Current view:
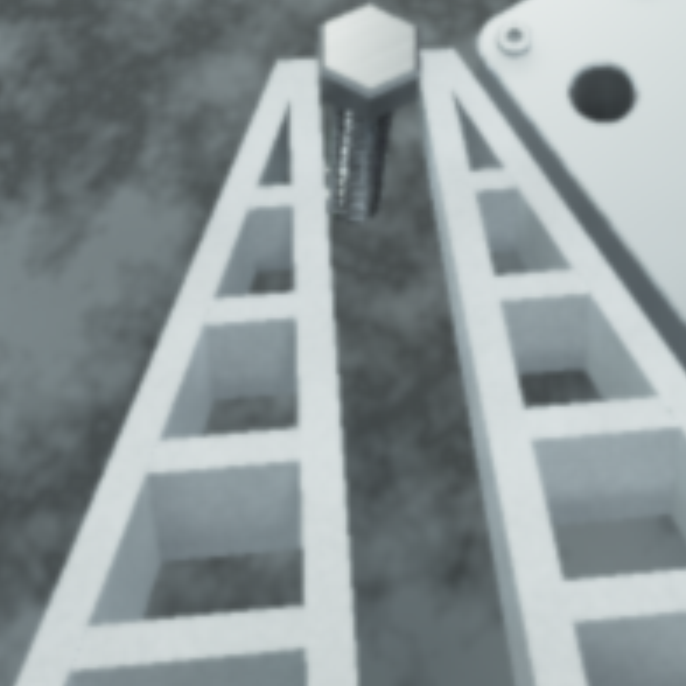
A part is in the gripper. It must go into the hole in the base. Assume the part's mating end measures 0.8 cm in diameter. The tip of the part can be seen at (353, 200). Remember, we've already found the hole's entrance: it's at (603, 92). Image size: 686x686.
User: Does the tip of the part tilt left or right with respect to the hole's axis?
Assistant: Left
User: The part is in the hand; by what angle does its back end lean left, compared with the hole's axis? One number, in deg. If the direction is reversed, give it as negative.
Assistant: -9
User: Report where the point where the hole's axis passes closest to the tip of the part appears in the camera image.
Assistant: (603, 85)
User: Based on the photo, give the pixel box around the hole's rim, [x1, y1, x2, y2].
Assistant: [570, 64, 636, 121]
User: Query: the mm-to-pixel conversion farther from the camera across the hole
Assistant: 6.0
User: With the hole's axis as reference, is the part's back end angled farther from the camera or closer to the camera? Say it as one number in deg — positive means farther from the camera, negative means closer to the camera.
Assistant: 7
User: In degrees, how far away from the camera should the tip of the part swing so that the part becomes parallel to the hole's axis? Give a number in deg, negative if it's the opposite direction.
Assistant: 7
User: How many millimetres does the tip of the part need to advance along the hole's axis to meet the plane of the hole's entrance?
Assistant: 2 mm
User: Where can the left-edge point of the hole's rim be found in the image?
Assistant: (570, 94)
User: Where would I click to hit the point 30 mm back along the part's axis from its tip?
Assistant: (367, 74)
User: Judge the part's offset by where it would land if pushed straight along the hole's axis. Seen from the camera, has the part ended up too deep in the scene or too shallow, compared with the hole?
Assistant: Too shallow
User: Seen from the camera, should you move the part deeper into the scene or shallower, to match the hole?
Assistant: Deeper
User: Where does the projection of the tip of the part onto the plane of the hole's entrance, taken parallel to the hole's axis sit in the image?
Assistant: (355, 206)
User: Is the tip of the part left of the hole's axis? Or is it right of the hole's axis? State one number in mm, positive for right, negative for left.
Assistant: -37
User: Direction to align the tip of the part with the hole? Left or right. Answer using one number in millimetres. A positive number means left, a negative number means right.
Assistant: -37
